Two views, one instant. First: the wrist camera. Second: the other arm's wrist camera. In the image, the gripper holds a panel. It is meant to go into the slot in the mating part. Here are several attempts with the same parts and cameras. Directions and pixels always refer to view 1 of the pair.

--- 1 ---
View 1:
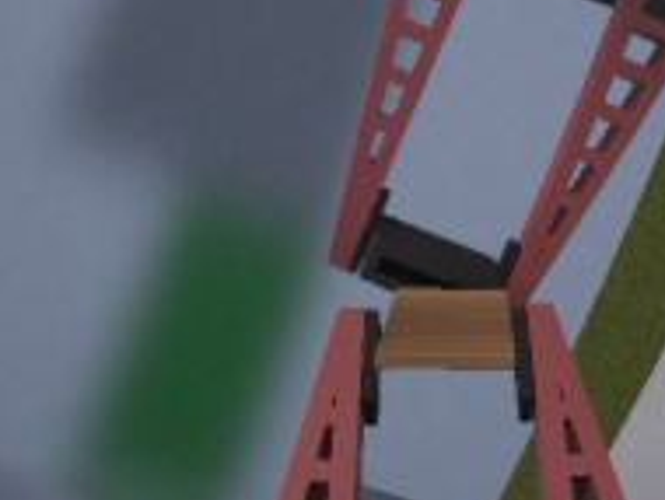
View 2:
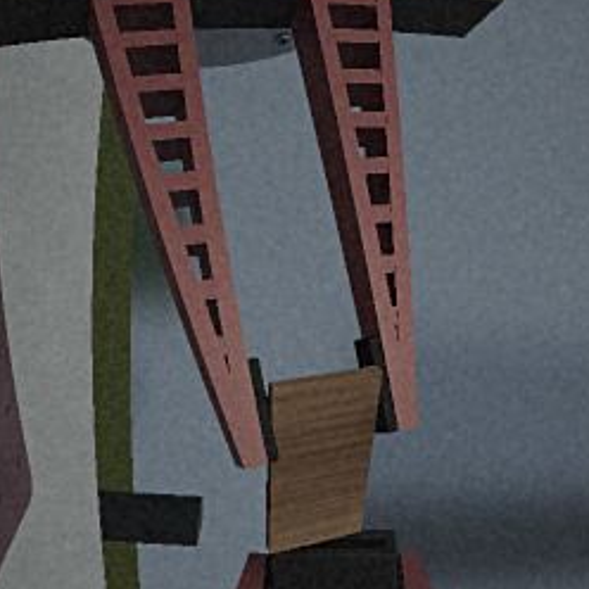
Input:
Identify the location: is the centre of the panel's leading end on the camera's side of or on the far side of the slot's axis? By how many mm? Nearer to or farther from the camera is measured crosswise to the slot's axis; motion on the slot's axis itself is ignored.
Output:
2 mm to the far side

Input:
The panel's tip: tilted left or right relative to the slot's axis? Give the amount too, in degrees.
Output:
2° right

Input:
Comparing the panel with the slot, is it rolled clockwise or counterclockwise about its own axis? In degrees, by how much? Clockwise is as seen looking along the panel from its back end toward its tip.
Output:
23° counterclockwise

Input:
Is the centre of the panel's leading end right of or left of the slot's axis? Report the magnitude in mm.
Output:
4 mm right

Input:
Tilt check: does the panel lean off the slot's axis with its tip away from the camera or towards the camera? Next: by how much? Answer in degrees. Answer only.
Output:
5° away

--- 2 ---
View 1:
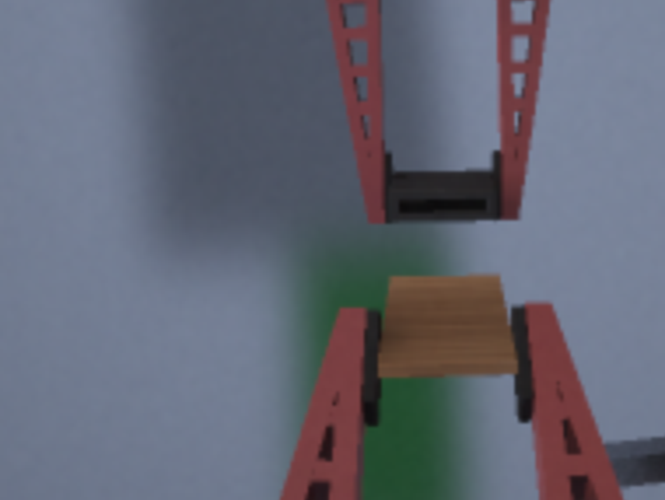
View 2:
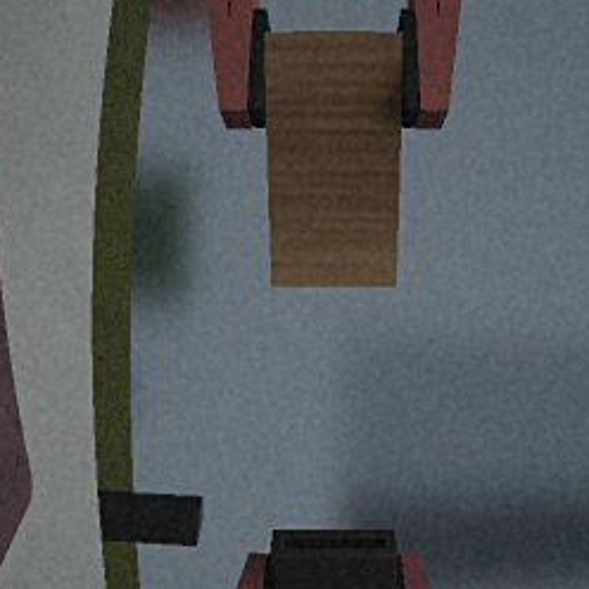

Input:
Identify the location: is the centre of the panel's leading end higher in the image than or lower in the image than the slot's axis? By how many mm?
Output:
0 mm

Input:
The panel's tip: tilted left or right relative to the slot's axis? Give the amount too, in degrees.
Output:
0°

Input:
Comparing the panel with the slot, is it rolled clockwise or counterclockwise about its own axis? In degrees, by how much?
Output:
0°

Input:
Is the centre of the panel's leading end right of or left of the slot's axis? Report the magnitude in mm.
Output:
0 mm

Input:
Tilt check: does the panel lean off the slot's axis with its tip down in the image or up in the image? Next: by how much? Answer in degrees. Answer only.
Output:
0°

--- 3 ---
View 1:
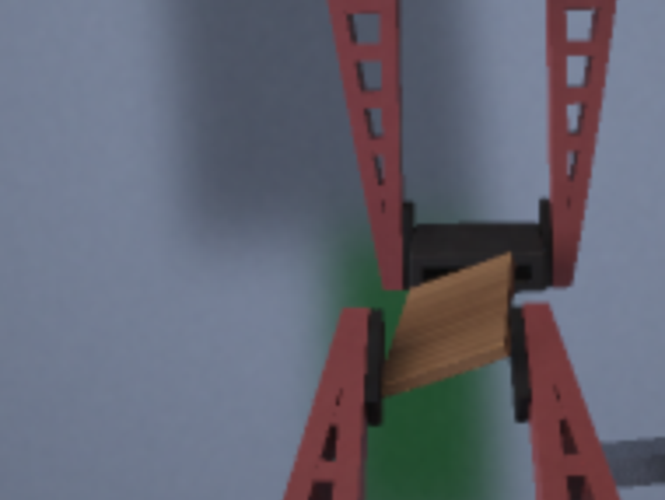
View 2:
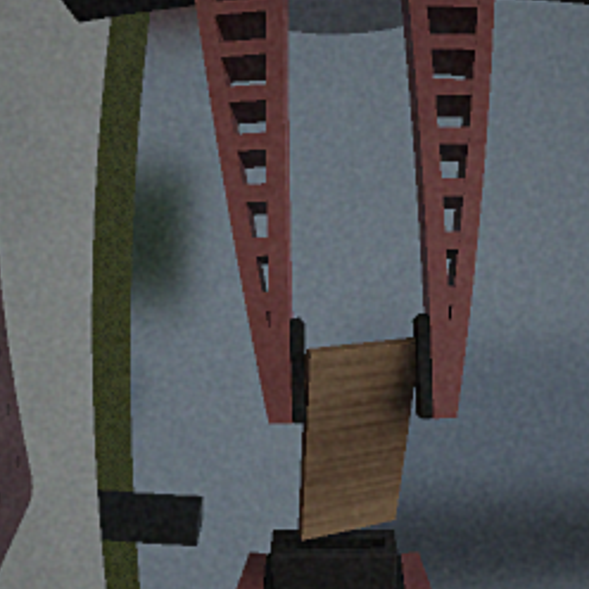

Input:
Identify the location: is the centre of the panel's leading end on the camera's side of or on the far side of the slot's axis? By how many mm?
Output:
2 mm to the camera's side

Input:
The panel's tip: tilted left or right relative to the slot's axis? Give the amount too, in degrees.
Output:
3° right

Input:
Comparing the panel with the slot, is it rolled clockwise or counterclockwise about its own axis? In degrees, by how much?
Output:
22° counterclockwise

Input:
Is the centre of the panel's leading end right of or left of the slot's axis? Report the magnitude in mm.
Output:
3 mm left

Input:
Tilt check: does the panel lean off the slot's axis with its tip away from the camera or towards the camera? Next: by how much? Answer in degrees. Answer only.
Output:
1° towards
